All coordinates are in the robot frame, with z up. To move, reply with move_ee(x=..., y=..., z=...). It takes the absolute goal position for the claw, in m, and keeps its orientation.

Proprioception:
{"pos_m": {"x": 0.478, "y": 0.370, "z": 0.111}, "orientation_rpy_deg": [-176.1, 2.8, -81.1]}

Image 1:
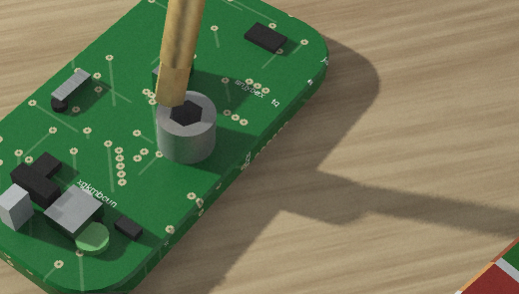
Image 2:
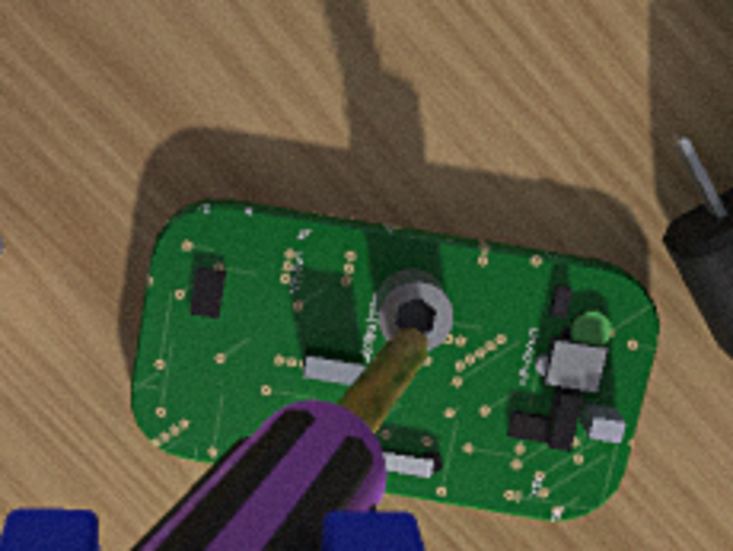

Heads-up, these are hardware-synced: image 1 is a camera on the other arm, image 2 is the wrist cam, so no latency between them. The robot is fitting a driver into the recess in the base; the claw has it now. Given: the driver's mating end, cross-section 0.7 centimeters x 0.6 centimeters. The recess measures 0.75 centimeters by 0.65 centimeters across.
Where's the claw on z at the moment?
0.111
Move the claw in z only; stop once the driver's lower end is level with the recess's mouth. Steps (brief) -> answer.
Now at {"x": 0.478, "y": 0.370, "z": 0.111}
Move by {"x": 0.000, "y": 0.000, "z": -0.001}
x: 0.478 + 0.000 = 0.478
y: 0.370 + 0.000 = 0.370
z: 0.111 - 0.001 = 0.110
Answer: move_ee(x=0.478, y=0.370, z=0.110)
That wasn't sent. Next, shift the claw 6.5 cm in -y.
move_ee(x=0.478, y=0.305, z=0.111)
